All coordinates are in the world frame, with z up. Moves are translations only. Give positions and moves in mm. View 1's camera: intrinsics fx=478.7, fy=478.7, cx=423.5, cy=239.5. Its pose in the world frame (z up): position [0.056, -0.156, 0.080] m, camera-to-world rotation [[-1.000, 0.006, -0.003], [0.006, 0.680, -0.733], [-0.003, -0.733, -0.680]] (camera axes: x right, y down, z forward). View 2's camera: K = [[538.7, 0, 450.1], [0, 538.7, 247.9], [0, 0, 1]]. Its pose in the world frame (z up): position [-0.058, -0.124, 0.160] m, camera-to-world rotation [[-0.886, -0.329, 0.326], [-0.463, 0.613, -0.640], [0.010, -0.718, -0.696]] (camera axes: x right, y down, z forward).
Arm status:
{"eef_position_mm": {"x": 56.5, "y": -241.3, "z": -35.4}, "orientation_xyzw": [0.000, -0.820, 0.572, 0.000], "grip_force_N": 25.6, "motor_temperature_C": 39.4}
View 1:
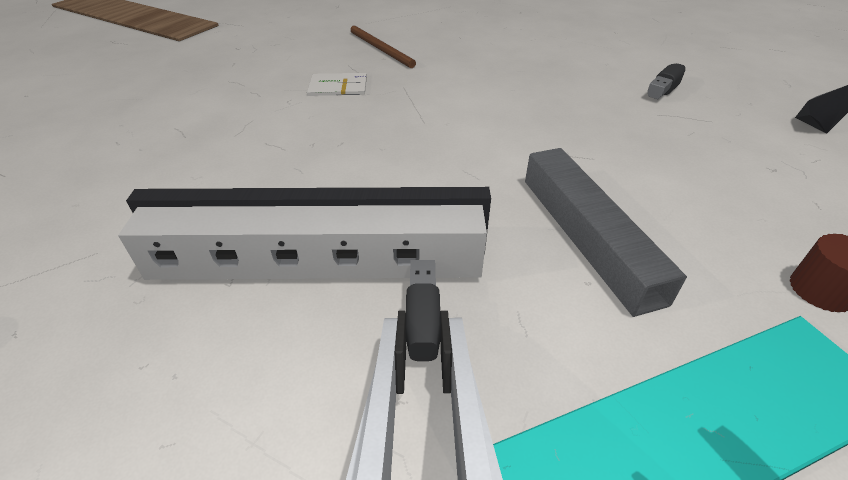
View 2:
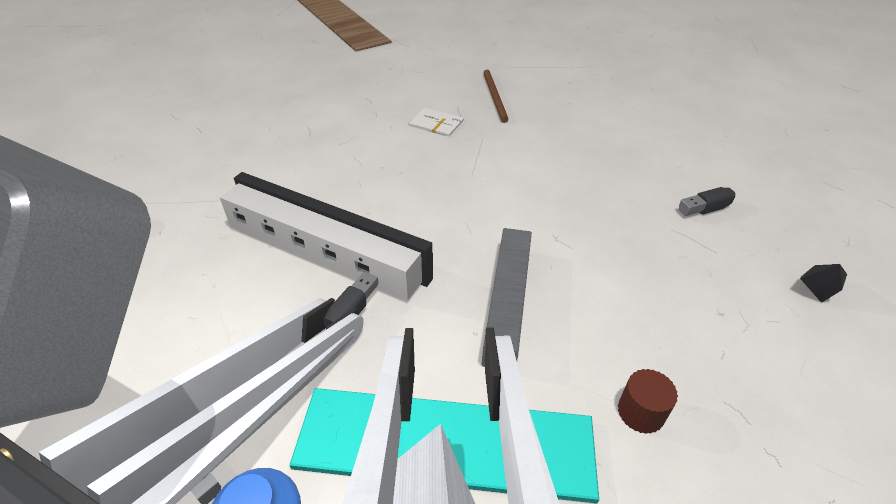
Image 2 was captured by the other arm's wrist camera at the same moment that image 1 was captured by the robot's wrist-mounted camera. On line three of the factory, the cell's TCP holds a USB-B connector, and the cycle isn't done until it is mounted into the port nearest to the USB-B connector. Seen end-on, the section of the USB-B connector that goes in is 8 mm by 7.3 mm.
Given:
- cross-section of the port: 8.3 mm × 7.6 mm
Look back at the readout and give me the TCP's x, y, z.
{"x": 56.5, "y": -241.3, "z": -35.4}
